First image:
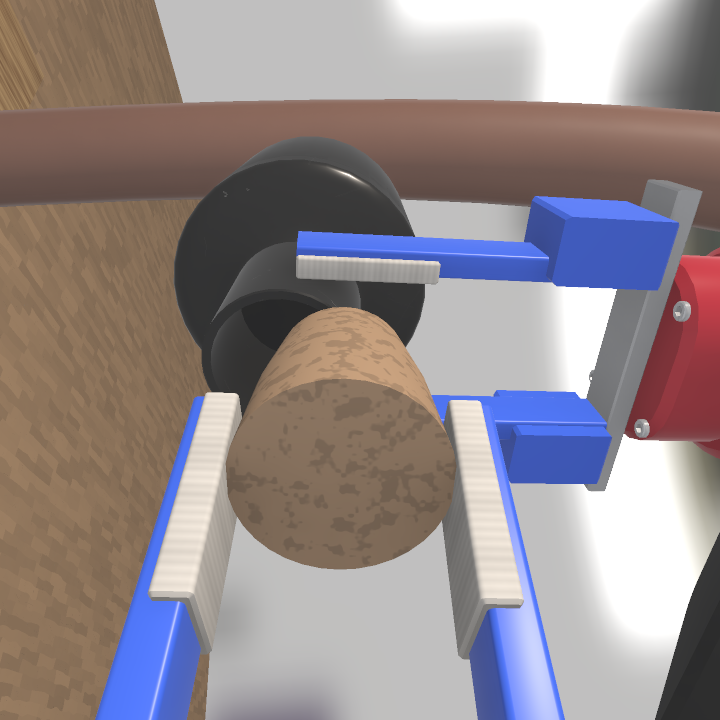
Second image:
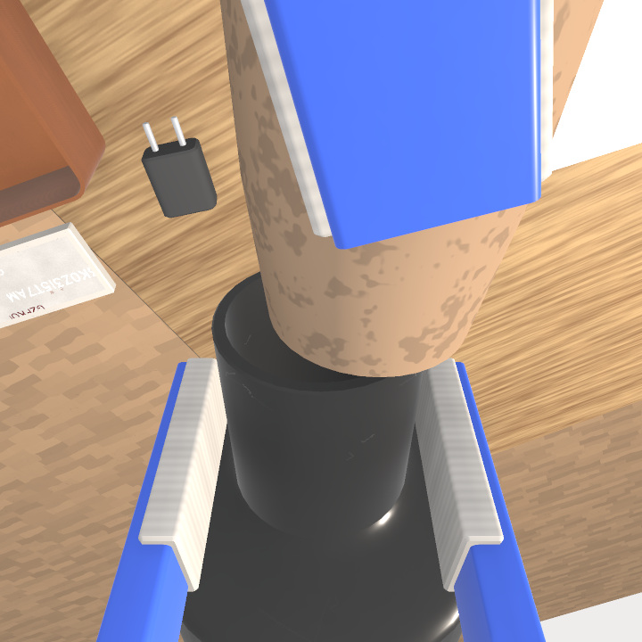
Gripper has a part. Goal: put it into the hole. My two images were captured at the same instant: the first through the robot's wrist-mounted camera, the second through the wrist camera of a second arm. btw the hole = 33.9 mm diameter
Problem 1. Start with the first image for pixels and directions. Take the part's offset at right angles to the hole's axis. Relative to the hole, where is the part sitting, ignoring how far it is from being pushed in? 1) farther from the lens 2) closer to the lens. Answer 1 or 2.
2
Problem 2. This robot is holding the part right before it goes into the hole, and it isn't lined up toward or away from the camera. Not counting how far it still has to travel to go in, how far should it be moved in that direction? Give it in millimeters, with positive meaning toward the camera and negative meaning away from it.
-7.9 mm
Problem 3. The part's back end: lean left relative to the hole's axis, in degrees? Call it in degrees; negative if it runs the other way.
0
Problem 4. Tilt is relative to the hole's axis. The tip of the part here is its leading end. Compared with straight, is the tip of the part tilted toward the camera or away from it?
The tip is tilted 2° away from the camera.
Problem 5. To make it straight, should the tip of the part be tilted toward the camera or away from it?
The tip should be tilted 2° toward the camera.
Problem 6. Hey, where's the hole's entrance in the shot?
(282, 365)
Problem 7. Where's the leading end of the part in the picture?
(342, 368)
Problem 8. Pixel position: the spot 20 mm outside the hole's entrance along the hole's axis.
(271, 409)
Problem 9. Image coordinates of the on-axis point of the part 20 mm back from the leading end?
(342, 414)
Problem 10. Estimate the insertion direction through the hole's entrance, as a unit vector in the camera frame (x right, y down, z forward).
[-0.01, -0.45, 0.90]
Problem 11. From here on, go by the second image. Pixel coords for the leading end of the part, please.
(367, 307)
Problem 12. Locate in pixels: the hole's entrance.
(320, 314)
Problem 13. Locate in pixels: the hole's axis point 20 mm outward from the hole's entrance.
(320, 211)
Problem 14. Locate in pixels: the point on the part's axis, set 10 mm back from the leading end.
(375, 245)
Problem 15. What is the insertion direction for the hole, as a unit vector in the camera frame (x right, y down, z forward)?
[0.00, 0.79, 0.62]
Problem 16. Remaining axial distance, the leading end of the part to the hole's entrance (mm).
12.2 mm
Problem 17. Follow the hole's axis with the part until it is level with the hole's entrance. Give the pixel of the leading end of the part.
(363, 370)
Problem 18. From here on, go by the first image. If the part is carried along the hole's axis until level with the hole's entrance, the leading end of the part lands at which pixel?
(343, 344)
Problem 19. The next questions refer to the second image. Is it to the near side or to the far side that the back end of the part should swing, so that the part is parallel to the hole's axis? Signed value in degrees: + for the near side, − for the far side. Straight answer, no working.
0
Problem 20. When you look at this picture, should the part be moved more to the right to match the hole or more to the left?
left
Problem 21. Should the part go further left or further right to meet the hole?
left
